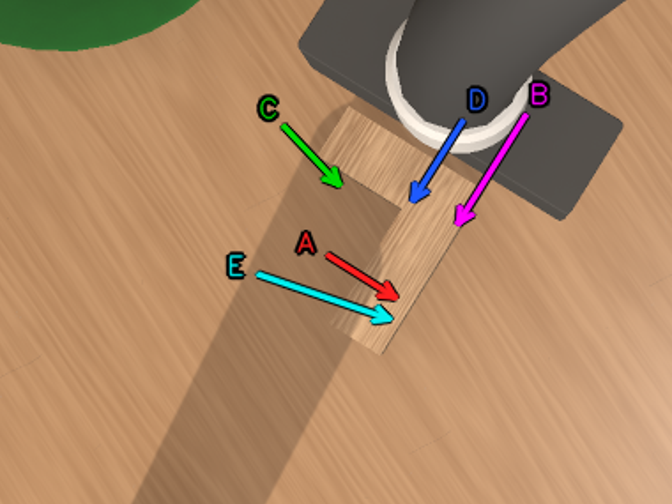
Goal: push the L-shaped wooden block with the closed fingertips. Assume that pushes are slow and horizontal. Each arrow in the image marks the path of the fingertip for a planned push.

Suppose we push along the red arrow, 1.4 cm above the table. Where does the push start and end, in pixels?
From [328, 255] to [394, 297]

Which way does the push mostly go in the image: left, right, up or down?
right

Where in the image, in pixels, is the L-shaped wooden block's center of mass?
[397, 224]

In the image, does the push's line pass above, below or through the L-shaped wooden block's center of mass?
Below it

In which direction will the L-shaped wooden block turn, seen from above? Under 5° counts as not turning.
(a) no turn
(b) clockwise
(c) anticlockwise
c
